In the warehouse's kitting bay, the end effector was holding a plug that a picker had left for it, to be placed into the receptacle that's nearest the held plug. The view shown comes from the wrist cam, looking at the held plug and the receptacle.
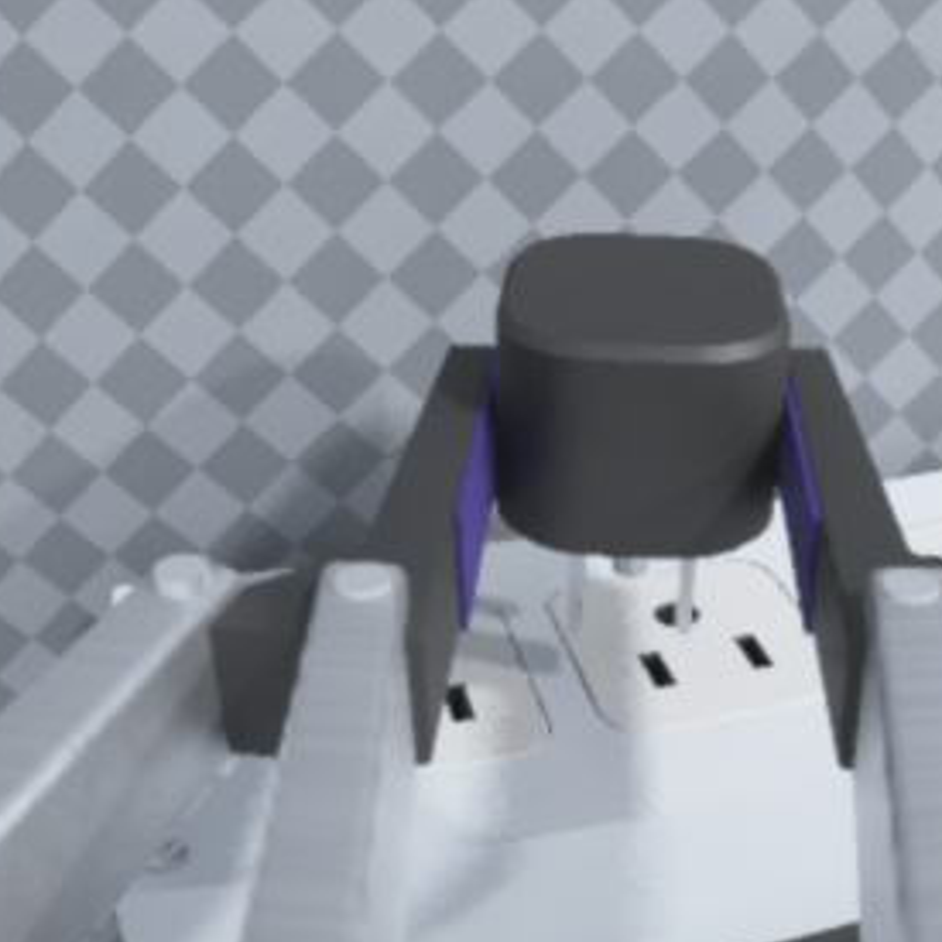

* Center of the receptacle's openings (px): [691, 638]
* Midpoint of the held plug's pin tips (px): [629, 596]
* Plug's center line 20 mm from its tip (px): [636, 451]
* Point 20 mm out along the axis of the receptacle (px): [696, 502]
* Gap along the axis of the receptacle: 9.5 mm
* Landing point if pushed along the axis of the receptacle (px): [629, 659]
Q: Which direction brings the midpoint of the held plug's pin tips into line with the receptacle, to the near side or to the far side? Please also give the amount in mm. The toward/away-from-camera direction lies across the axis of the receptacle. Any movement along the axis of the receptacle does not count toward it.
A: 4.9 mm to the far side
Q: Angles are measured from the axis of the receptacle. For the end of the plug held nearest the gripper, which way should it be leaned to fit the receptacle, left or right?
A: left
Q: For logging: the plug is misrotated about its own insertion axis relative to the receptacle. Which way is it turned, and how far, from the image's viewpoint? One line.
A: clockwise 18 degrees
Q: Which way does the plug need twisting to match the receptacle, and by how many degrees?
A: Counterclockwise, 18°
